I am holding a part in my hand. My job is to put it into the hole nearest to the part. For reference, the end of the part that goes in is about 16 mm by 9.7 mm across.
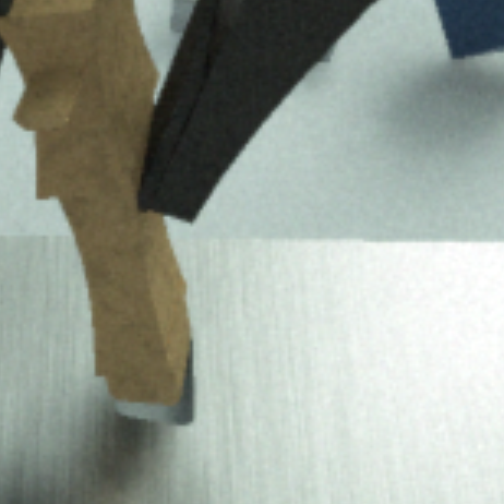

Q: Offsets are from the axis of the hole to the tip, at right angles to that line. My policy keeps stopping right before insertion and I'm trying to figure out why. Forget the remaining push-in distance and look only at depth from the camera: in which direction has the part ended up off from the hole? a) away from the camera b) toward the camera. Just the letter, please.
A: b
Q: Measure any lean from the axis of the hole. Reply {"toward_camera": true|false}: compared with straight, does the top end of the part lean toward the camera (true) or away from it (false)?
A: {"toward_camera": false}
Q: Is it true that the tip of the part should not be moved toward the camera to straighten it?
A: Yes
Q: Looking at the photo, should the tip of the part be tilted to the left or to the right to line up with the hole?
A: To the left.
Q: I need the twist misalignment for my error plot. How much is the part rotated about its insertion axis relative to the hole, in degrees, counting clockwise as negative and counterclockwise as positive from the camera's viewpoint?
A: -7°
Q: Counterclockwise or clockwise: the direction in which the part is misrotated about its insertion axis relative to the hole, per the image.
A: clockwise
